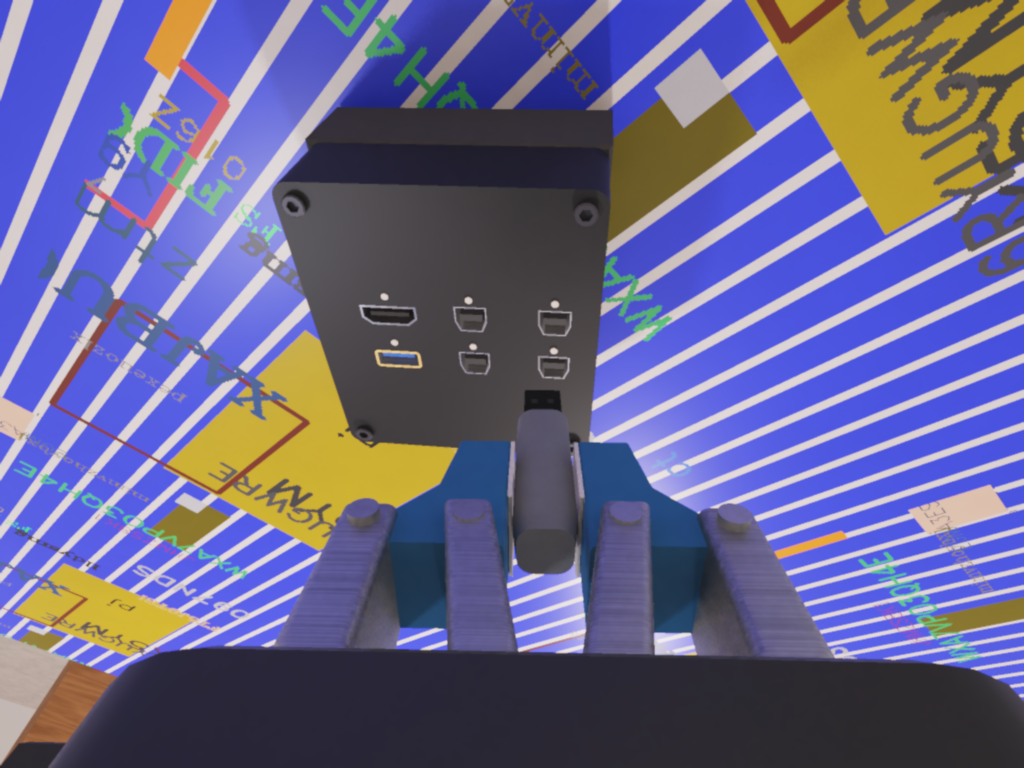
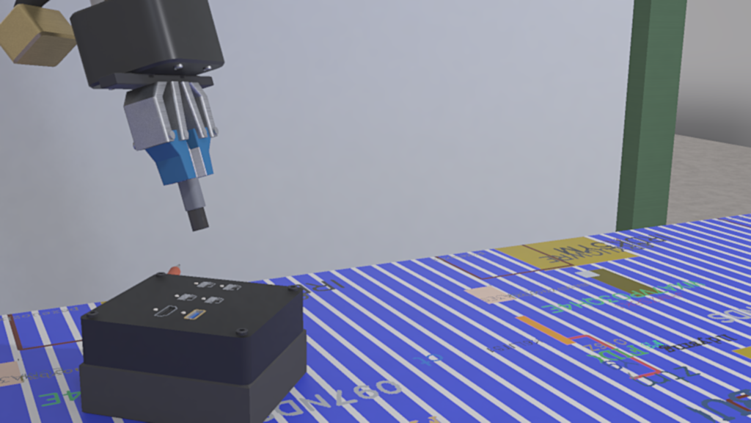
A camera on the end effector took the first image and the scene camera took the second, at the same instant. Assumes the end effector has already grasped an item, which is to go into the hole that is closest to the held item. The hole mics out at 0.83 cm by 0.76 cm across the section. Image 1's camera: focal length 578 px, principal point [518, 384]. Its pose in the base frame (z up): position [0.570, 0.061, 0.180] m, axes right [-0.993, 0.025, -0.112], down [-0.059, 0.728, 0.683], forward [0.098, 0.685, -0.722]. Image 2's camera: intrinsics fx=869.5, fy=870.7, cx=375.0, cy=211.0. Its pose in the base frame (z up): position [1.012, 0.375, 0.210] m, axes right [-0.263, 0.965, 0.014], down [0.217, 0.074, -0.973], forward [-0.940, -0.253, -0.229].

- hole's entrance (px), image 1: [554, 323]
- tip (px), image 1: [542, 403]
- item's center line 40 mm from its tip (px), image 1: [544, 513]
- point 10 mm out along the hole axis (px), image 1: [552, 346]
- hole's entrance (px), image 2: [206, 284]
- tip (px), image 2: [201, 229]
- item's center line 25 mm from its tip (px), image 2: [189, 186]
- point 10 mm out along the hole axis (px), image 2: [206, 268]
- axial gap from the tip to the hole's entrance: 32.9 mm
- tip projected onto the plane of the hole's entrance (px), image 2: [203, 284]
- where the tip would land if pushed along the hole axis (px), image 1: [551, 318]

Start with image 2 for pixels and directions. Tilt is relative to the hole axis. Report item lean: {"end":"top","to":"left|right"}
{"end":"top","to":"left"}

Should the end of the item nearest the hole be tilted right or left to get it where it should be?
left

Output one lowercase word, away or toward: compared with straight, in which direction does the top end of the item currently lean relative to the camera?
away

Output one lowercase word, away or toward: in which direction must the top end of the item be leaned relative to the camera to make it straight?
toward

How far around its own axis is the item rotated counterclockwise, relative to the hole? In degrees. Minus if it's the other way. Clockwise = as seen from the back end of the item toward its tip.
0

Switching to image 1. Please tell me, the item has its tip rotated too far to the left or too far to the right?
Too far to the left.

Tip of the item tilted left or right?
Left
